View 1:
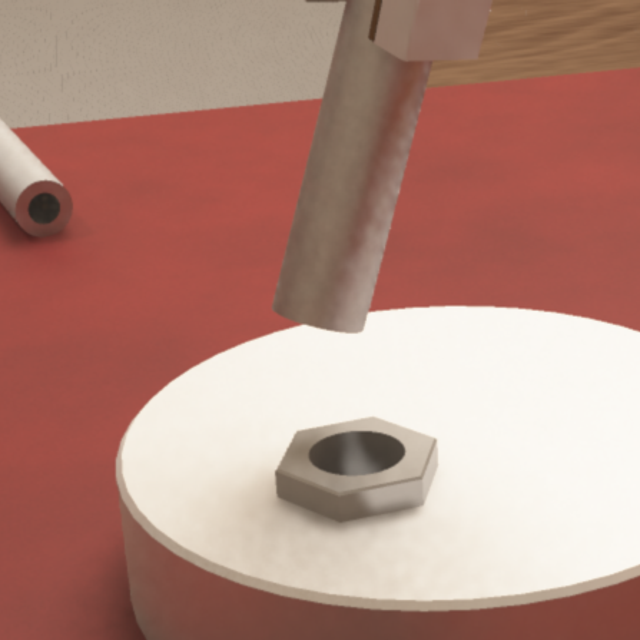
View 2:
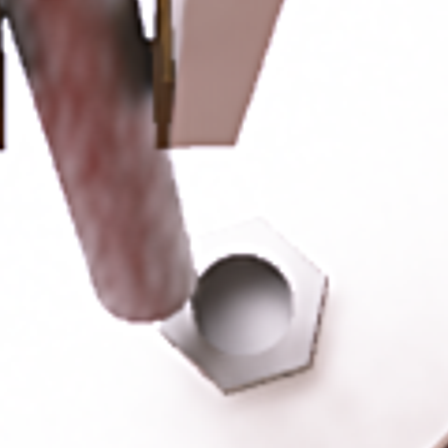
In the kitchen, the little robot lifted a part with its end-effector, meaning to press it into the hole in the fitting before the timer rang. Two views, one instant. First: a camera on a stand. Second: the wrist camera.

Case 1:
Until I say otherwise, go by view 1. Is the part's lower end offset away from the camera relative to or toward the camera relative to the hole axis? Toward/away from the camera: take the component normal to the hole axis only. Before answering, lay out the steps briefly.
Leading end at [317, 318], hole at [356, 452]
Gap along the axis ≈ 18.6 mm
Pushed straight in, it lands at [324, 421]
Its miss has a component of 33.2 px away from the camera
Scale that way ≈ 2.77 px/mm
Offset = 33.2 / 2.77 = 12.0 mm
=> Away
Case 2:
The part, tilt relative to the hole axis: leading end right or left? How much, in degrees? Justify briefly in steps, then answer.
Leading end at [317, 318]
30 mm back along its center line: [363, 137]
If it were straight, that would be at [306, 140]
The difference has a component of 57.4 px right
At about 6.41 px/mm, that's 57.4 / 6.41 = 9.0 mm
Its rear end leans asin(9.0 / 30) = 17° that way, so its leading end points left
=> 17 degrees left
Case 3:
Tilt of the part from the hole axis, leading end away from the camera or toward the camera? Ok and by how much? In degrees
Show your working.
If it were straight, the part would be seen about 67° from end-on
It's seen about 79° from end-on
Its rear end leans 79 - 67 = 12° away from the camera, so its leading end points toward the camera
=> 12 degrees toward
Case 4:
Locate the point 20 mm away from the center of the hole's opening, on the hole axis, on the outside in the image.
[350, 338]
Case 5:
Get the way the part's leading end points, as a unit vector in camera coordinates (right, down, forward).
[-0.24, 0.94, 0.25]
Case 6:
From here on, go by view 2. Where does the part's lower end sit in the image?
[143, 276]
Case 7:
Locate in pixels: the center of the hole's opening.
[242, 303]
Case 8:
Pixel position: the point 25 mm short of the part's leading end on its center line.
[118, 182]
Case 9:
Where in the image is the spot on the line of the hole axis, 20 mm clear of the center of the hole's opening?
[234, 285]
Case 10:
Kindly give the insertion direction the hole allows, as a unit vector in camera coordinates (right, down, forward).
[0.16, 0.29, 0.95]
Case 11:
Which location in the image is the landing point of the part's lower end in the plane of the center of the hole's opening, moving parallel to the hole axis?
[157, 294]
